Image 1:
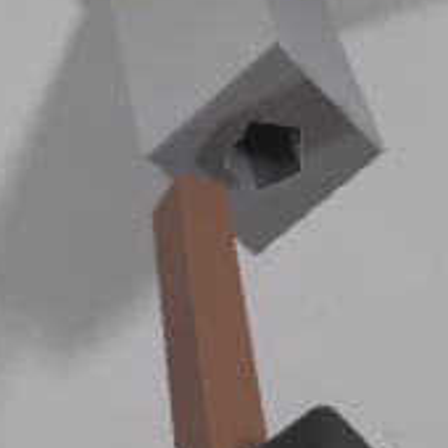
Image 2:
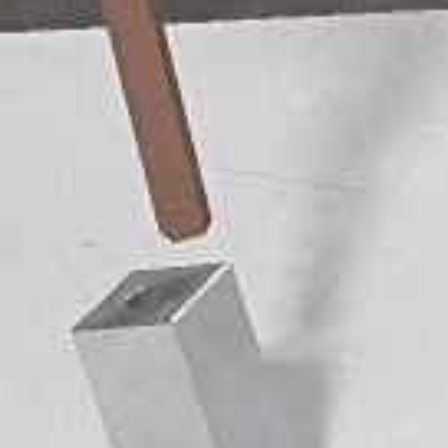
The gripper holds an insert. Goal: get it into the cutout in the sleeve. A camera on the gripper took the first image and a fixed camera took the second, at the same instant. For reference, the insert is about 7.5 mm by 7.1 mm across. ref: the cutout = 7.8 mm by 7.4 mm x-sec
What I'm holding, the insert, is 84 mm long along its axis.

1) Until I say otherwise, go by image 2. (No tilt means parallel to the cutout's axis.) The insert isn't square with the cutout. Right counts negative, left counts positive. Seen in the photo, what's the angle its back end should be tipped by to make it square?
4°
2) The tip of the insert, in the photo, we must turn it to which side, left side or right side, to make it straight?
right
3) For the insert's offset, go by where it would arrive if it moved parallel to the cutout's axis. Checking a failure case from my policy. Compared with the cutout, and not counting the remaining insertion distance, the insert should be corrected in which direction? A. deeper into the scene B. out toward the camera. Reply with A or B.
B
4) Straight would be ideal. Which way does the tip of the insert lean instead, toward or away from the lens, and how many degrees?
Away from the lens, 2°
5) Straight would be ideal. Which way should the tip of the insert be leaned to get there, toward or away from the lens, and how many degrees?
Toward the lens, 2°
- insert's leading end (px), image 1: (193, 207)
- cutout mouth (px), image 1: (267, 156)
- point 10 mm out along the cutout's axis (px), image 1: (285, 213)
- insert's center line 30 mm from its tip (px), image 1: (219, 400)
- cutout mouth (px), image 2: (150, 294)
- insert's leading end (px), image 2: (187, 231)
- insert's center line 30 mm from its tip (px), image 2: (135, 28)
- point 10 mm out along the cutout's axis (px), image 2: (127, 229)
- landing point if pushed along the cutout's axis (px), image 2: (200, 268)
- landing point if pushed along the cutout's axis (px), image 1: (185, 175)
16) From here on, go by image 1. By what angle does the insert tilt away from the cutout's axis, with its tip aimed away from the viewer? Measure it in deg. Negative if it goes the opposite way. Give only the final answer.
+3
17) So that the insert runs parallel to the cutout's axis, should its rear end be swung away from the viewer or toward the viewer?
away
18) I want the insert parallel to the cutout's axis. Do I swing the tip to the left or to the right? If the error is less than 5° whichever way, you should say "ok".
ok
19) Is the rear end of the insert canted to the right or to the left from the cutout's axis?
left
